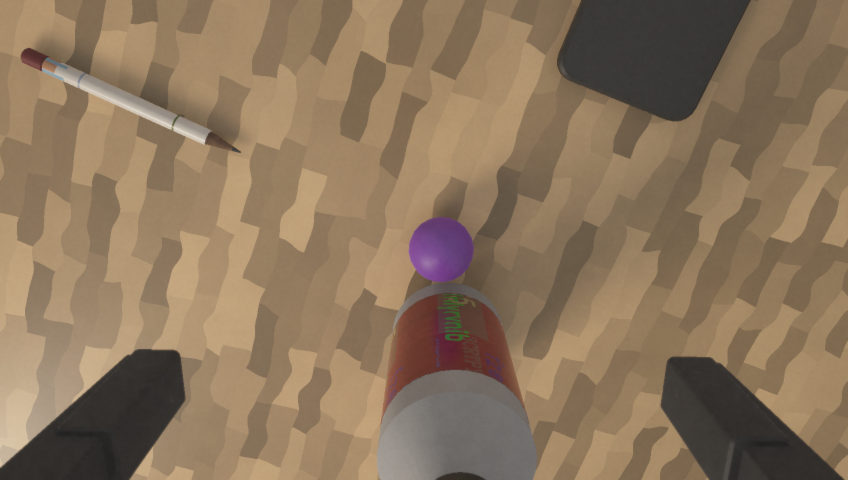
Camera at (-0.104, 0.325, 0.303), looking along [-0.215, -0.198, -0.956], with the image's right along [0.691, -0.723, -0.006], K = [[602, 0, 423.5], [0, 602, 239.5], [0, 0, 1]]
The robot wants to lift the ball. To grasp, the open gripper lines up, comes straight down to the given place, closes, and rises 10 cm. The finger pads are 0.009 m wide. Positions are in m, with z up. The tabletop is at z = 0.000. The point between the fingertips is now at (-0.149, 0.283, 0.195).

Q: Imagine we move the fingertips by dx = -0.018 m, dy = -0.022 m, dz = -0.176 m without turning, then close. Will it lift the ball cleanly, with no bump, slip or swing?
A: Yes.

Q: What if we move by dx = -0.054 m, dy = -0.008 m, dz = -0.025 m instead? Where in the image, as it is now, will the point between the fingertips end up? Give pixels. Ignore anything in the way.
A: (304, 479)

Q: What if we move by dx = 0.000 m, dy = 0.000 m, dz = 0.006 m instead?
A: (422, 395)
